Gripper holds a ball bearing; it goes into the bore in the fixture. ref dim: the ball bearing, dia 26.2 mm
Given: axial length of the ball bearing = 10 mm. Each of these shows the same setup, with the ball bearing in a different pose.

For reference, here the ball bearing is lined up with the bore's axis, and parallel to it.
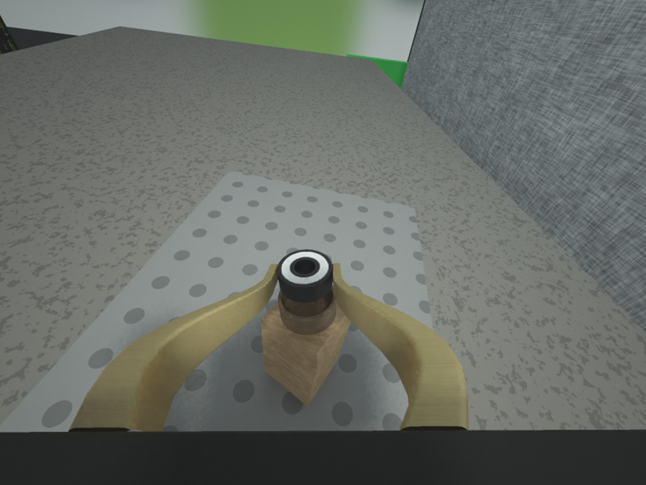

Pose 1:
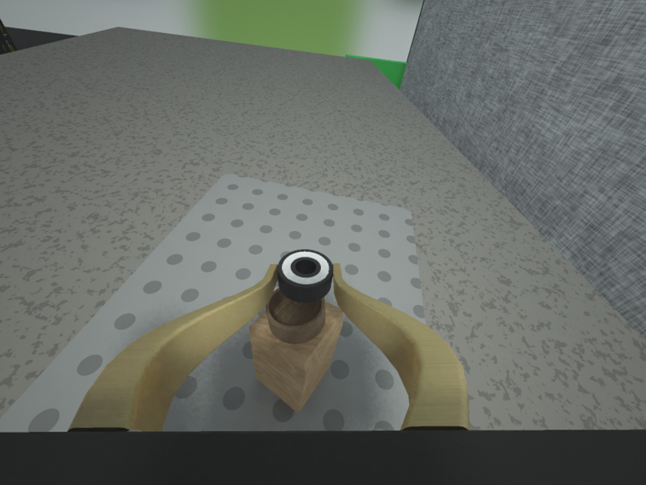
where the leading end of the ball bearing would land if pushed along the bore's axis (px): [306, 297]

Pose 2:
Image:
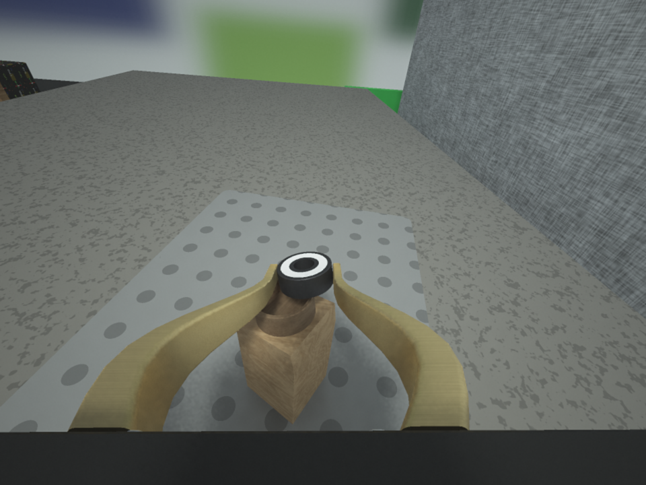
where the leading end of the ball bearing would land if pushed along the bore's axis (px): [307, 287]

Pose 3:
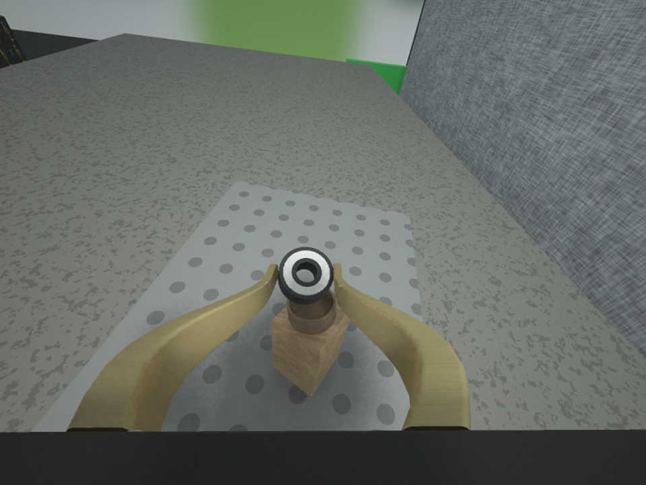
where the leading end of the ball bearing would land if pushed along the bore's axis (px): [307, 316]

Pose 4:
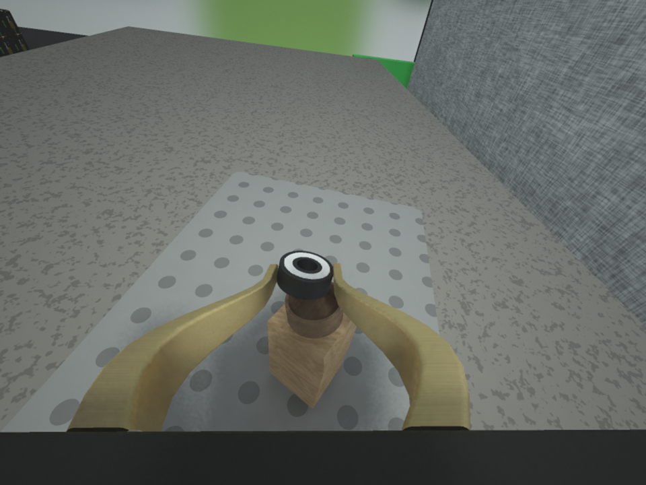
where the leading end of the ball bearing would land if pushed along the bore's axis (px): [304, 297]

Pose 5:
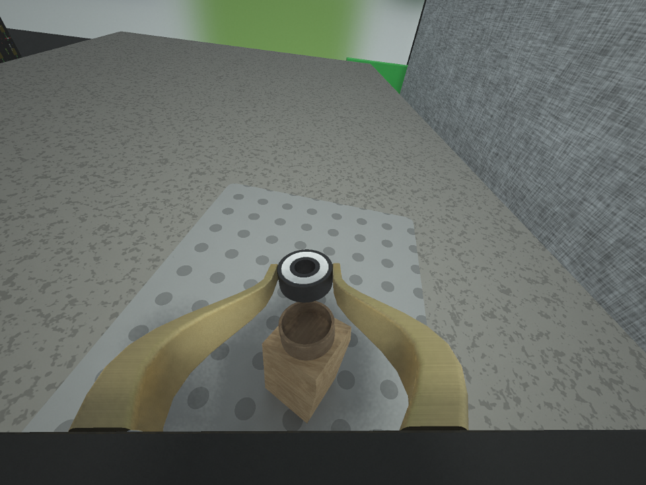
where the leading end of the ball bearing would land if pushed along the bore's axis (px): [308, 314]

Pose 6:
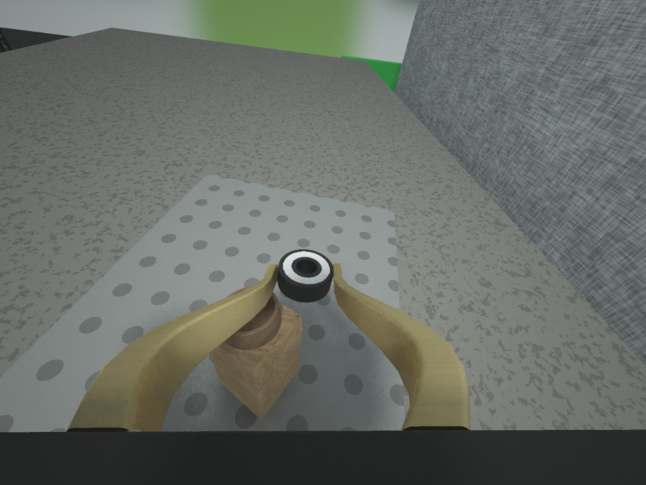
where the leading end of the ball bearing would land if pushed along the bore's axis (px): [305, 296]

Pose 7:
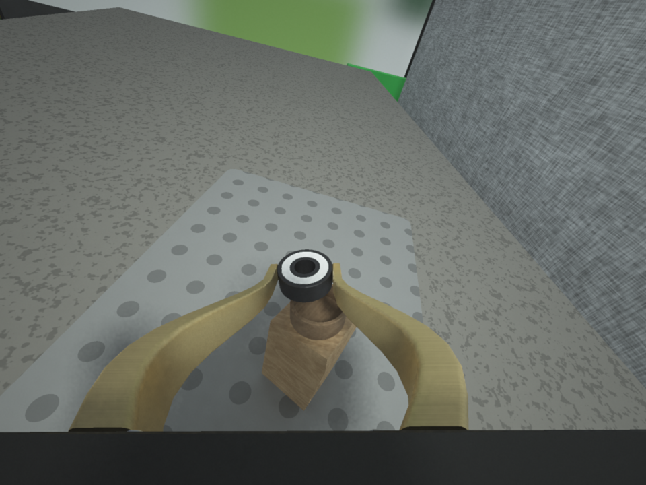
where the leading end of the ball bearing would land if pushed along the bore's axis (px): [304, 299]
